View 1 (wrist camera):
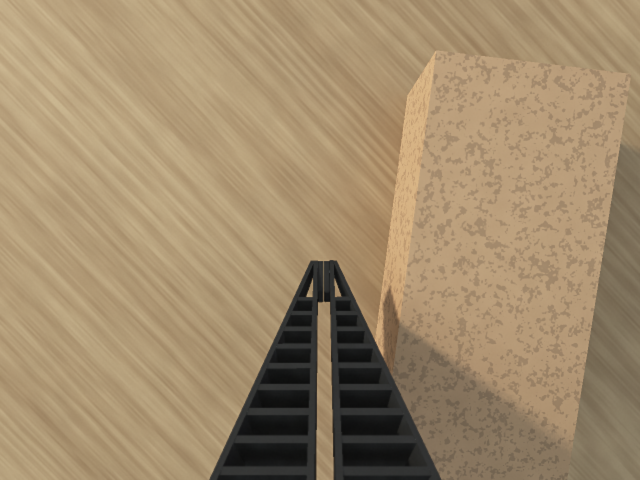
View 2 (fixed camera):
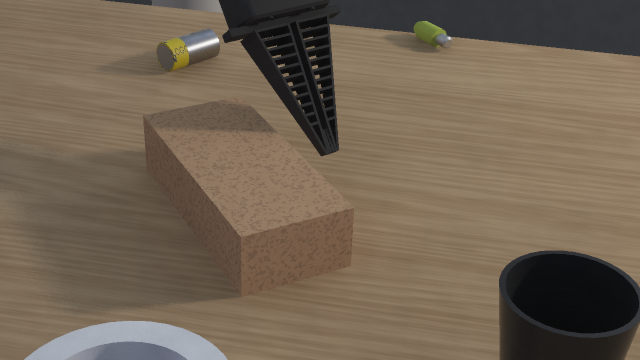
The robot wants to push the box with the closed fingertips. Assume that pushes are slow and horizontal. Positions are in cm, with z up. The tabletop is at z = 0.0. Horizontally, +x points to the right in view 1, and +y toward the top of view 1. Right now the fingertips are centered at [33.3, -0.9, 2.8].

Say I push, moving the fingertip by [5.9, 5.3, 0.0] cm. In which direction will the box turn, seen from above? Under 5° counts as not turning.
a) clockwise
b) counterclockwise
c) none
a
